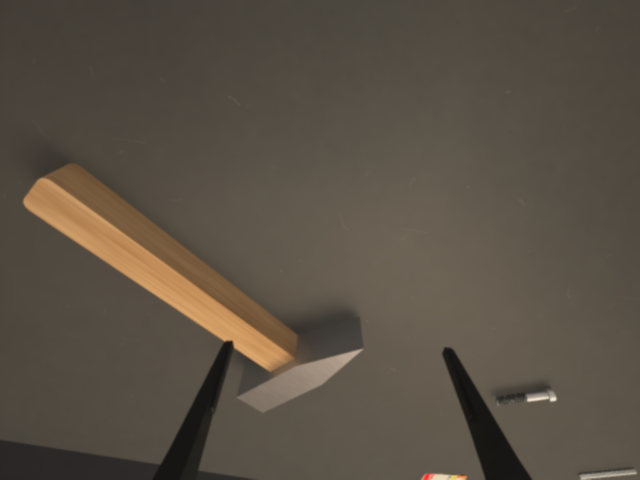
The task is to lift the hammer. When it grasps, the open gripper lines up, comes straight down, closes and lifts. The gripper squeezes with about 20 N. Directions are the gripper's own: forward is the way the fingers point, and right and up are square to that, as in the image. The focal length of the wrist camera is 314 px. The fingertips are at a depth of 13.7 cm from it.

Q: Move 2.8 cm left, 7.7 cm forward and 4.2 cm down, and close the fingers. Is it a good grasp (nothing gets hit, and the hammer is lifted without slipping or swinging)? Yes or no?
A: No

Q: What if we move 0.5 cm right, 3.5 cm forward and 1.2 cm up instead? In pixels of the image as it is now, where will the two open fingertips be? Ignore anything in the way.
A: (257, 271) and (437, 277)

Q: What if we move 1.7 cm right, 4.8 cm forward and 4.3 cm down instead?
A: (286, 326) and (429, 330)

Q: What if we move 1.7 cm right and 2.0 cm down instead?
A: (274, 372) and (468, 378)

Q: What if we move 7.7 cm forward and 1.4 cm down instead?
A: (264, 262) and (401, 266)

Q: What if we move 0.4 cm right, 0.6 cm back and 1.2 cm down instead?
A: (243, 371) and (449, 378)

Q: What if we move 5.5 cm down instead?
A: (246, 411) and (417, 416)

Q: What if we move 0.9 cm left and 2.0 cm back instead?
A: (197, 385) and (436, 393)

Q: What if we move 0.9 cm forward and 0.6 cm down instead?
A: (240, 336) and (433, 342)
